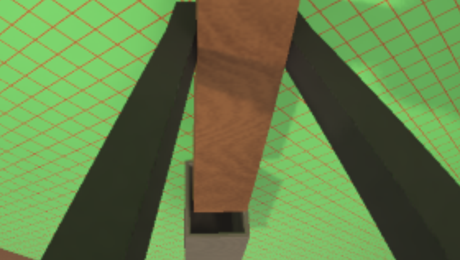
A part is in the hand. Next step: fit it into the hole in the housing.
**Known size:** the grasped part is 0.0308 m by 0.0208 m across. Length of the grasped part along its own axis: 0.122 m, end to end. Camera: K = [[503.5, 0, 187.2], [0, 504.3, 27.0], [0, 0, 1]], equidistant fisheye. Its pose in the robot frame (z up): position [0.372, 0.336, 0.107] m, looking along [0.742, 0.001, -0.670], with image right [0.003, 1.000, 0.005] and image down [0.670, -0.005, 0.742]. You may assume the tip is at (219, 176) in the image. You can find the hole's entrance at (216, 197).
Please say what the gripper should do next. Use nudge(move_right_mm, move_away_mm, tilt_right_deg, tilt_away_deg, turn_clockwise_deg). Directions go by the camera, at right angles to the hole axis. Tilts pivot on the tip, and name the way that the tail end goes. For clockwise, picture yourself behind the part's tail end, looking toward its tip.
nudge(-0.1, 0.0, 0, 0, 0)

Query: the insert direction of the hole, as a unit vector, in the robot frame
[1.00, 0.00, 0.00]

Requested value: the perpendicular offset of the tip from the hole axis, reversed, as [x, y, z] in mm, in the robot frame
[0.0, -0.1, 0.0]

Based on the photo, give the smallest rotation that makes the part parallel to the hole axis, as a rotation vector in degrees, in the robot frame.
[0, 0, 0]
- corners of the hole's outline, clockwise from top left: (189, 164), (240, 163), (244, 231), (190, 233)
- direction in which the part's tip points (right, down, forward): [0.00, 0.67, 0.74]
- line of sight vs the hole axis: 22.9°
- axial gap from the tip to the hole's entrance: 22.0 mm
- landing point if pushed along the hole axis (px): (216, 197)
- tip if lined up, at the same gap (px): (218, 176)
